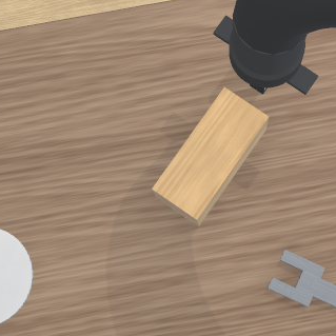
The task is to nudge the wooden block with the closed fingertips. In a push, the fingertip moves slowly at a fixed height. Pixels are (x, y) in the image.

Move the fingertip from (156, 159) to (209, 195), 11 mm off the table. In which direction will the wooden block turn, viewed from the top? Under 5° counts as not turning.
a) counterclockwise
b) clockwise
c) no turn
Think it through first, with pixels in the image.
In the image, it goes mostly right.
The center of mass is at (211, 158).
The push's line passes below the center of mass.
Pushing right, below the center of mass, turns it counterclockwise.
Answer: a
